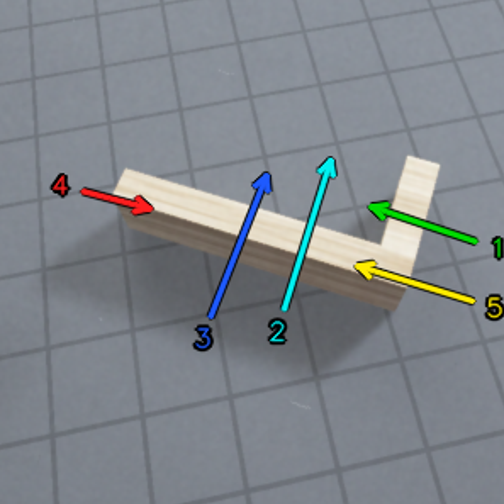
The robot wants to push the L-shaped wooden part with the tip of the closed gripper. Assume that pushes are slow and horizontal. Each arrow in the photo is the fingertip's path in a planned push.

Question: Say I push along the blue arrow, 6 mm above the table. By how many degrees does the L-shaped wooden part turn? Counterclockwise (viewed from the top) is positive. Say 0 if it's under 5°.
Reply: -46
